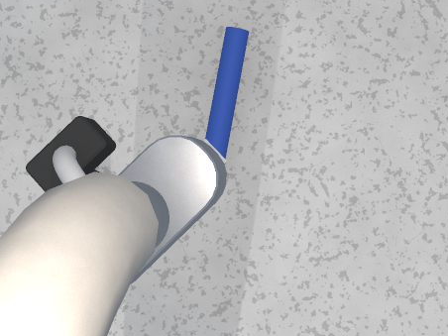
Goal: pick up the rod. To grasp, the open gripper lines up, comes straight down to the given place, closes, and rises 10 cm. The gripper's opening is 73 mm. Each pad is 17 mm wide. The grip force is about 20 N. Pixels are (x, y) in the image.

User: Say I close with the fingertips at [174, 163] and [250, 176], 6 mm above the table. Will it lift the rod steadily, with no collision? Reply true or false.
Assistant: true
